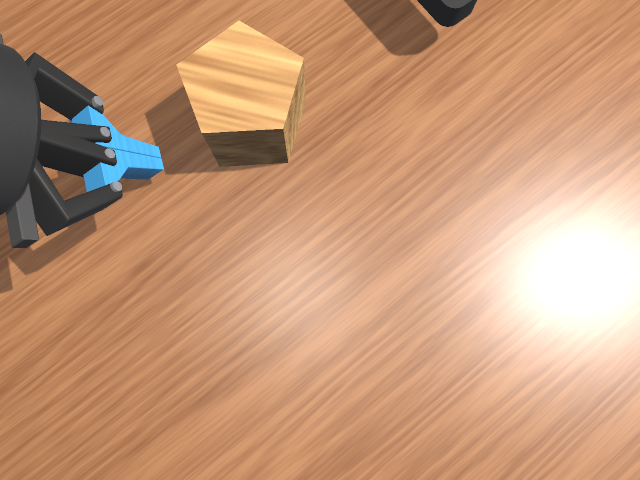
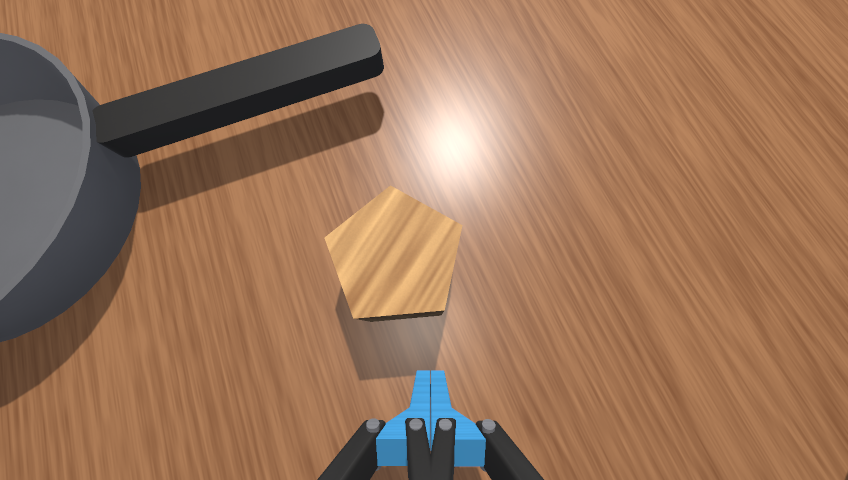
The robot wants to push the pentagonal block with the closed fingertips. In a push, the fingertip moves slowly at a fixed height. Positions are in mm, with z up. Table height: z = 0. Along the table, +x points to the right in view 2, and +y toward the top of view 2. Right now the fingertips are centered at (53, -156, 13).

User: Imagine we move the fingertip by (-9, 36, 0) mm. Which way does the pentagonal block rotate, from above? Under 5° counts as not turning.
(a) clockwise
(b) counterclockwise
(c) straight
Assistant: c

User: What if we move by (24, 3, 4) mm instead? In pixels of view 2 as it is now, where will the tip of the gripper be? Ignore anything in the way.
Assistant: (486, 377)

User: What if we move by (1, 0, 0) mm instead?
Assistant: (432, 382)
